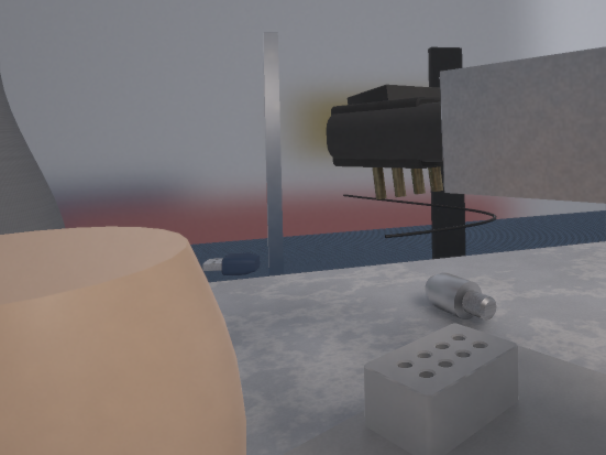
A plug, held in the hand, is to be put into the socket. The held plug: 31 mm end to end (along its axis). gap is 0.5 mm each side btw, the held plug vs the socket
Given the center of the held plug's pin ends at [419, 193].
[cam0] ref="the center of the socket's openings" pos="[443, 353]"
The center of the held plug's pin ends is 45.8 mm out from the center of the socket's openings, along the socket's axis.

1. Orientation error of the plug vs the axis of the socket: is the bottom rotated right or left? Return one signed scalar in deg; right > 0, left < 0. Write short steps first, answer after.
Bottom at [419, 193]
30 mm back along its center line: [406, 95]
If it were straight, that would be at [417, 93]
The difference has a component of 11.4 px left
At about 3.3 px/mm, that's 11.4 / 3.3 = 3.5 mm
Its upper end leans asin(3.5 / 30) = 7° that way, so its bottom points right
=> 7
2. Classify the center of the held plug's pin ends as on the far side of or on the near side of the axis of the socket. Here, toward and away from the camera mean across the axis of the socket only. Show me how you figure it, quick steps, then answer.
Bottom at [419, 193], socket at [443, 353]
Gap along the axis ≈ 45.8 mm
Pushed straight in, it lands at [422, 345]
Its miss has a component of 8.5 px to the far side
Scale that way ≈ 1.49 px/mm
Offset = 8.5 / 1.49 = 5.7 mm
=> far side
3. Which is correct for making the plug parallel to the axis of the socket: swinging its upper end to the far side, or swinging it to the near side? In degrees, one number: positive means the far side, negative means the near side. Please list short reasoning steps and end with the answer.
If it were straight, the plug would be seen about 82° from end-on
It's seen about 89° from end-on
Its upper end leans 89 - 82 = 7° to the far side, so its bottom points to the near side
=> -7
